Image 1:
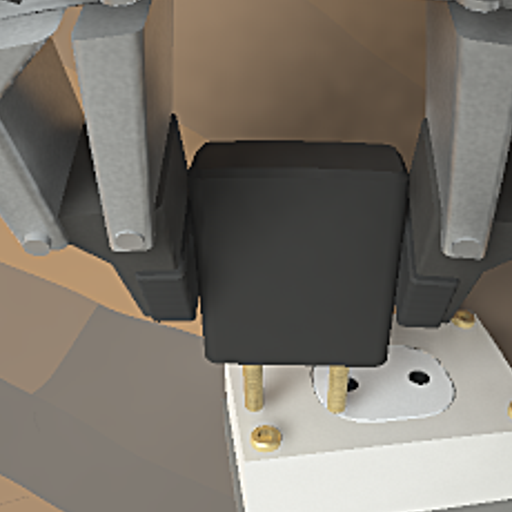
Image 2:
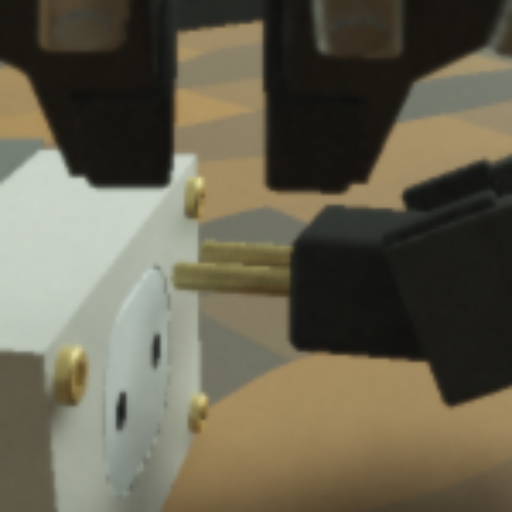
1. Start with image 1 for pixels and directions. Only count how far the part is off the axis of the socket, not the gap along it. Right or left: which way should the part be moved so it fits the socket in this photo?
right
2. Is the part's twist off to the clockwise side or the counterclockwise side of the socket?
clockwise
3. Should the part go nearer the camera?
No
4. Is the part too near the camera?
Yes
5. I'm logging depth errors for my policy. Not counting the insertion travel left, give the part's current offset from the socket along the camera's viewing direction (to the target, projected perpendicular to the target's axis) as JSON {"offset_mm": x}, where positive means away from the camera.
{"offset_mm": -15.0}
